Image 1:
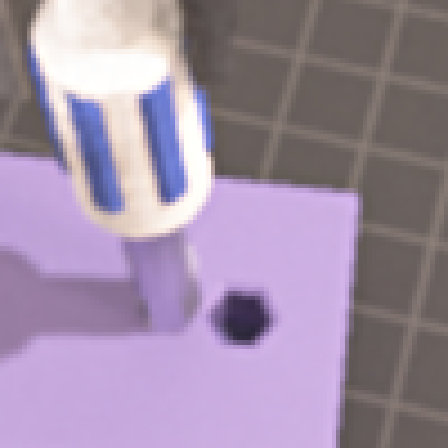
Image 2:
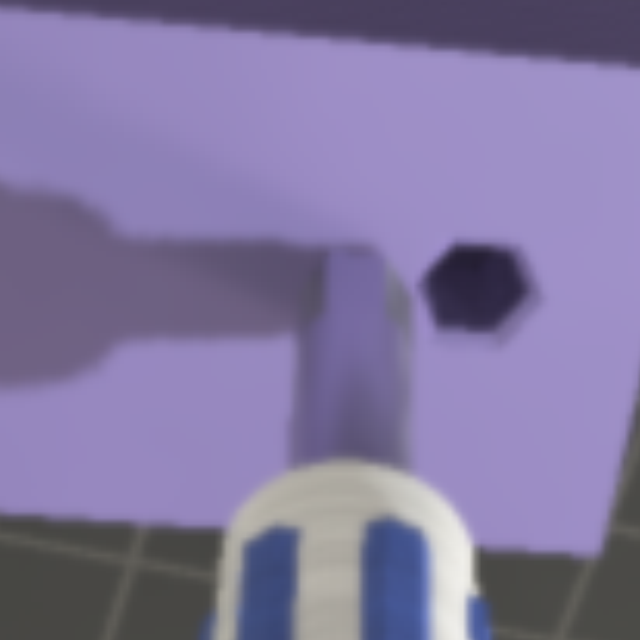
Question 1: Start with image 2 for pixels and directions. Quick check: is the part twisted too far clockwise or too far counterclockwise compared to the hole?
counterclockwise

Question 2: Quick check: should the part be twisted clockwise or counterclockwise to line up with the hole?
clockwise

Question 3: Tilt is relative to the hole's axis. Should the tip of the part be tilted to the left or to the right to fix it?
The tip should be tilted to the left.

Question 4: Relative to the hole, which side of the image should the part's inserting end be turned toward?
Left

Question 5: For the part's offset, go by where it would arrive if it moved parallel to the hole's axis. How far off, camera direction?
2.8 mm too close to the camera.

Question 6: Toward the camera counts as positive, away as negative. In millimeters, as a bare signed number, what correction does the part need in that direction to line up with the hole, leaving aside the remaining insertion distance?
-2.8

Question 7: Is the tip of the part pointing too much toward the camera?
No

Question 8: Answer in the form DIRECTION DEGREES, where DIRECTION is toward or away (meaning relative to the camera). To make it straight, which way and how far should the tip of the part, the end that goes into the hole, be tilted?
toward 2

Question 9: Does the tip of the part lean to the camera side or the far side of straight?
It leans to the far side, by 2°.

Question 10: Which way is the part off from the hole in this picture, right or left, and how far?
Left, 9.6 mm

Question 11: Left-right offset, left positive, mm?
9.6 mm
